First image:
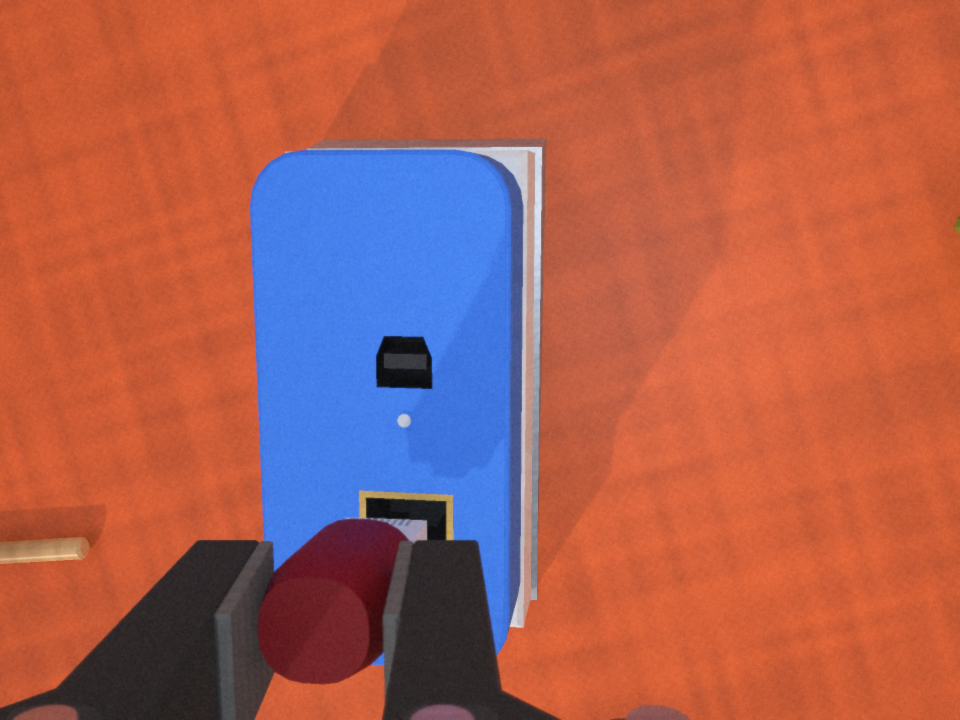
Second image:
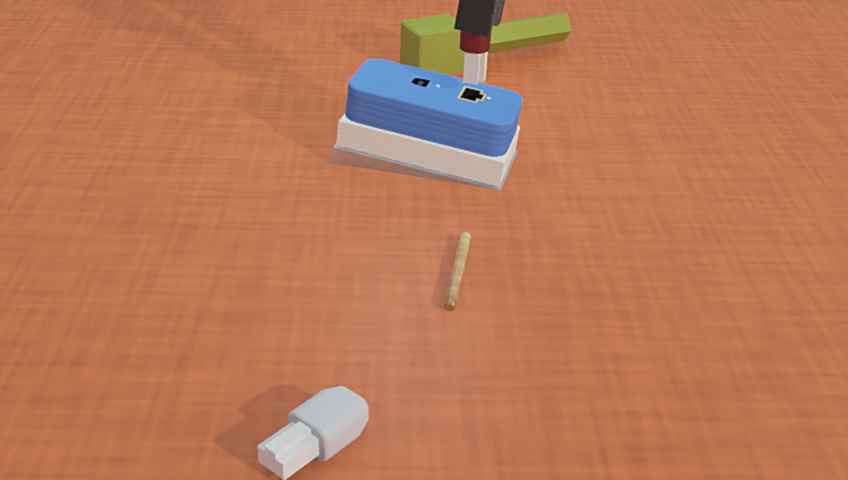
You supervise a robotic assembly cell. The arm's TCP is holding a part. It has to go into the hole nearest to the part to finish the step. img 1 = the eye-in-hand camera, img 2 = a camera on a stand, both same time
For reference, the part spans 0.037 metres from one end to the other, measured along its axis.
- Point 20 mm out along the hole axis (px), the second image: (477,54)
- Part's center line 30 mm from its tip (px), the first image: (331,608)

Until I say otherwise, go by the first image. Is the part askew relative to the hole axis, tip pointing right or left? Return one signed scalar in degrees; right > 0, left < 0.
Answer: -2
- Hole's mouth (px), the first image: (406,522)
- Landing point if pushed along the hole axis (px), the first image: (399,522)
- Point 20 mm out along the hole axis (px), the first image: (371,574)

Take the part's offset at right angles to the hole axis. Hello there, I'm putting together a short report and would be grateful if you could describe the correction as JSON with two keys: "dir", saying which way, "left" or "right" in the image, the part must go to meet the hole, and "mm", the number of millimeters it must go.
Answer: {"dir": "right", "mm": 1.0}

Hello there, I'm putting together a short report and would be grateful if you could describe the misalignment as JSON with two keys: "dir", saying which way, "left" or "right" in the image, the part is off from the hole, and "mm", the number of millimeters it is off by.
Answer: {"dir": "left", "mm": 1.0}
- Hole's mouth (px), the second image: (470,94)
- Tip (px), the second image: (472,79)

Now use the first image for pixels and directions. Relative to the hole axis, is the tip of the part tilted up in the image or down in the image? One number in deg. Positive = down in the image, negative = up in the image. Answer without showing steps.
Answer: 6
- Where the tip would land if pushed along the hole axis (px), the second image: (470,95)
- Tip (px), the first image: (387,541)
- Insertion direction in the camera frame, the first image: [0.15, -0.17, 0.97]
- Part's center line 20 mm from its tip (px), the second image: (475,38)
